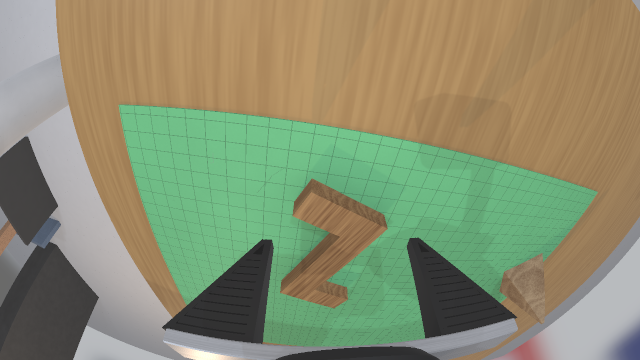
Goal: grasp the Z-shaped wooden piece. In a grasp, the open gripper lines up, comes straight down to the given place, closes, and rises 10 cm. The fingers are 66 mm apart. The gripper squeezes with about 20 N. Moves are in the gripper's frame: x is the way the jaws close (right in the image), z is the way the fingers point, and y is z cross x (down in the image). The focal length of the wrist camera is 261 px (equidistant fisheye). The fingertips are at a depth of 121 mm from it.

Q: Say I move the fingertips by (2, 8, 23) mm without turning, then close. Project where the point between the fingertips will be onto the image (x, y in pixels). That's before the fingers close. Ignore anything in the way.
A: (341, 222)

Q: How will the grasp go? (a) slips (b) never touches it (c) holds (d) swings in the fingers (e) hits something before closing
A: c

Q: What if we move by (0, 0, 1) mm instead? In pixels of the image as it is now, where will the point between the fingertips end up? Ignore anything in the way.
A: (341, 243)

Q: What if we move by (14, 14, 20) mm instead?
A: (362, 232)

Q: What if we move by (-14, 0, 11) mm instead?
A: (312, 227)

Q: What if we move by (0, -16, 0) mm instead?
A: (344, 220)
